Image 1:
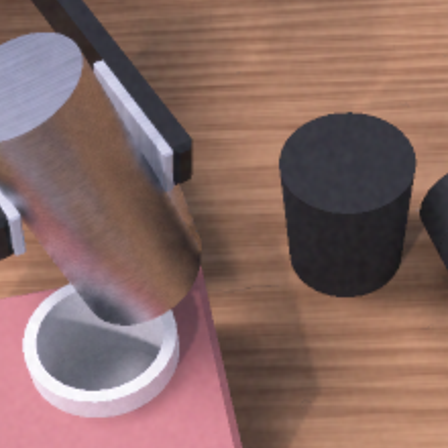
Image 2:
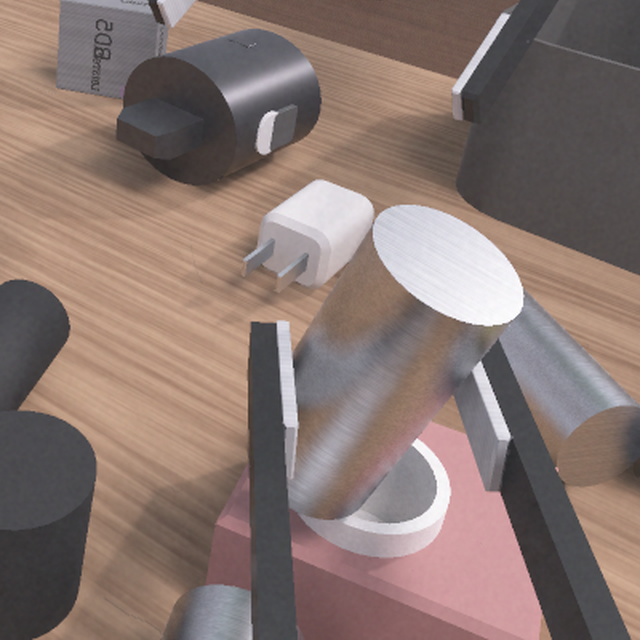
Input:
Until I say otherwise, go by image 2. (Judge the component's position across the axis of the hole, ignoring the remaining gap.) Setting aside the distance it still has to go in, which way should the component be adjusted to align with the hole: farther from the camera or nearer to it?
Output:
Farther

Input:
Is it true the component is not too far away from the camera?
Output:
Yes

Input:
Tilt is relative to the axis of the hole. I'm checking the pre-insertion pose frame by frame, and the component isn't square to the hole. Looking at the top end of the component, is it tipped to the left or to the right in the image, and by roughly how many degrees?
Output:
To the right, about 16°

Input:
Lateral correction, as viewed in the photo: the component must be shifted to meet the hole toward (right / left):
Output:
Right

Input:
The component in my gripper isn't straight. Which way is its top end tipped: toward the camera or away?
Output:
Toward the camera.
